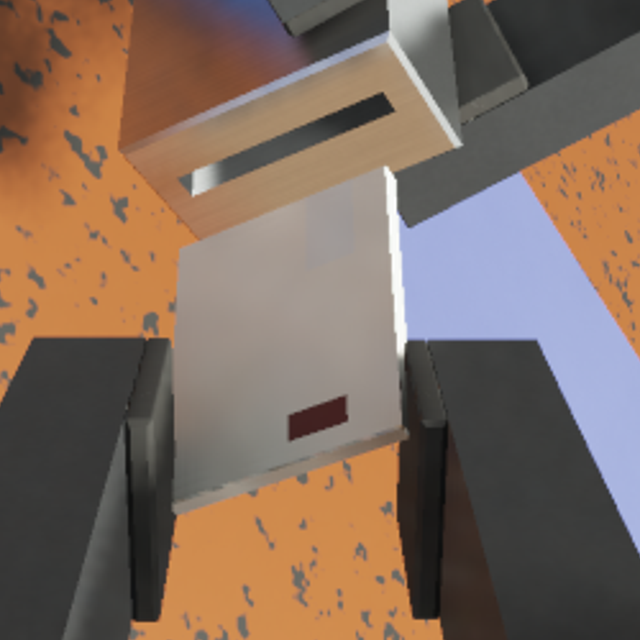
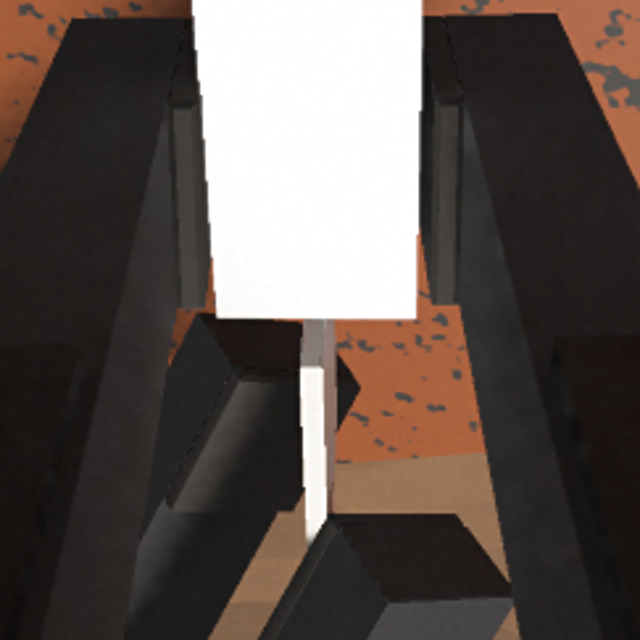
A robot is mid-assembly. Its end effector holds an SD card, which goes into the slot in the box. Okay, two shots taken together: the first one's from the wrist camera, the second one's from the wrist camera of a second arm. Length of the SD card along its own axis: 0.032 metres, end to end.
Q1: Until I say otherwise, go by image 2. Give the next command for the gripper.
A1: It's lined up and straight, so slide it straight in.
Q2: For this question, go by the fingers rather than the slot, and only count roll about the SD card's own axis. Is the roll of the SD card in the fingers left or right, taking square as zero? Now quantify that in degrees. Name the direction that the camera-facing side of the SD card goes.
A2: 30° left
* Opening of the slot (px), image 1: (284, 145)
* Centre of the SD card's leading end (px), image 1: (284, 213)
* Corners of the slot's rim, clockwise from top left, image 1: (176, 178), (382, 91), (396, 111), (192, 196)
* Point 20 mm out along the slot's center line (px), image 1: (283, 286)
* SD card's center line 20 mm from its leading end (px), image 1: (285, 366)
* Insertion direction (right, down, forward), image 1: [-0.04, -0.79, 0.62]
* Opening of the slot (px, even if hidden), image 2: (313, 203)
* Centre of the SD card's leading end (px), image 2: (316, 280)
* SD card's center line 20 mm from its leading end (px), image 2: (321, 420)
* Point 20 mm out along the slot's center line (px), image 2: (317, 353)
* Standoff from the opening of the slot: 9.9 mm
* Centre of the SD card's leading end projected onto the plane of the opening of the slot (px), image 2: (314, 203)
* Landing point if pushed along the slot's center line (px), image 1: (284, 146)
